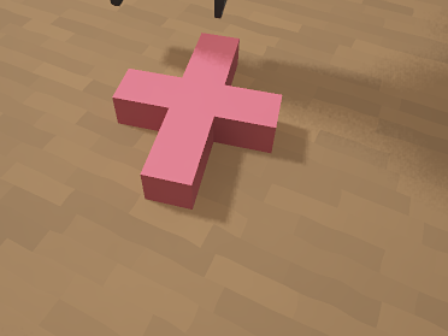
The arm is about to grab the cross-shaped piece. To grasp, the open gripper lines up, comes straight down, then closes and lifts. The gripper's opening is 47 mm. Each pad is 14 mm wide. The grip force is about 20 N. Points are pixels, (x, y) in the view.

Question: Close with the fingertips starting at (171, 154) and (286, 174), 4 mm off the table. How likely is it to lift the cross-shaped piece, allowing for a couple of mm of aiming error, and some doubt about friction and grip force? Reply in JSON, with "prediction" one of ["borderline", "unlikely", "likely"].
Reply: {"prediction": "unlikely"}
